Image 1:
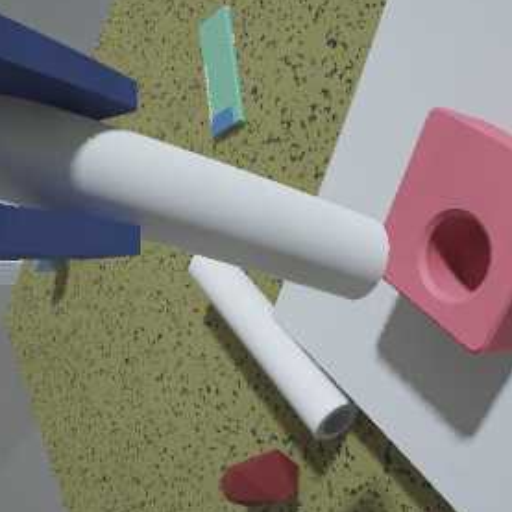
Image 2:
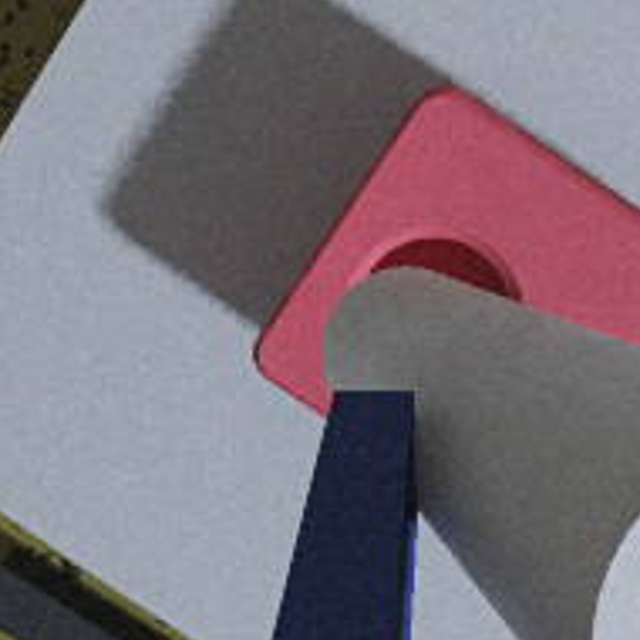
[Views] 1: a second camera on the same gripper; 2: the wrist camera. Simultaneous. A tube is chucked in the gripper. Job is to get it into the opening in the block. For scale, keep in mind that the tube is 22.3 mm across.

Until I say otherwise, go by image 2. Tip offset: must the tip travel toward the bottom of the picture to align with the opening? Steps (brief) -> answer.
Tip at [404, 351], opening at [433, 315]
Gap along the axis ≈ 39.1 mm
Pushed straight in, it lands at [419, 297]
Its miss has a component of 18.2 px toward the top of the picture
Scale that way ≈ 6.25 px/mm
Offset = 18.2 / 6.25 = 2.9 mm
Answer: yes

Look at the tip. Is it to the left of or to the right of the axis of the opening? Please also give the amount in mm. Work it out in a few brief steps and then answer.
Tip at [404, 351], opening at [433, 315]
Gap along the axis ≈ 39.1 mm
Pushed straight in, it lands at [419, 297]
Its miss has a component of 13.9 px to the left
Scale that way ≈ 6.35 px/mm
Offset = 13.9 / 6.35 = 2.2 mm
Answer: 2.2 mm left

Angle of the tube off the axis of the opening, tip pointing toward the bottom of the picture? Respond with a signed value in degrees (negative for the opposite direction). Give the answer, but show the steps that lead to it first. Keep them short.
Tip at [404, 351]
50 mm back along its center line: [491, 415]
If it were straight, that would be at [373, 465]
The difference has a component of 46.0 px toward the top of the picture
At about 9.98 px/mm, that's 46.0 / 9.98 = 4.6 mm
Its rear end leans asin(4.6 / 50) = 5° that way, so its tip points toward the bottom of the picture
Answer: 5

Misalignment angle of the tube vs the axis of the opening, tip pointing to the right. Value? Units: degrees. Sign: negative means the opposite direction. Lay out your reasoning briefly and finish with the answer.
Tip at [404, 351]
50 mm back along its center line: [491, 415]
If it were straight, that would be at [373, 465]
The difference has a component of 117.7 px to the right
At about 10.4 px/mm, that's 117.7 / 10.4 = 11.3 mm
Its rear end leans asin(11.3 / 50) = 13° that way, so its tip points to the left
Answer: -13
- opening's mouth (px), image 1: [453, 255]
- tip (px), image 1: [359, 259]
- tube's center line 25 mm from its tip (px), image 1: [284, 233]
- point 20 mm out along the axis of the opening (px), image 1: [412, 252]
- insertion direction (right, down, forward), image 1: [0.88, -0.01, 0.47]
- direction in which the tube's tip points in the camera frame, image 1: [0.90, 0.22, 0.37]
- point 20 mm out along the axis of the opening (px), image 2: [428, 342]
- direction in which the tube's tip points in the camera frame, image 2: [-0.20, -0.07, 0.98]
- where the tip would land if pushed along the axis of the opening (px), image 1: [445, 263]
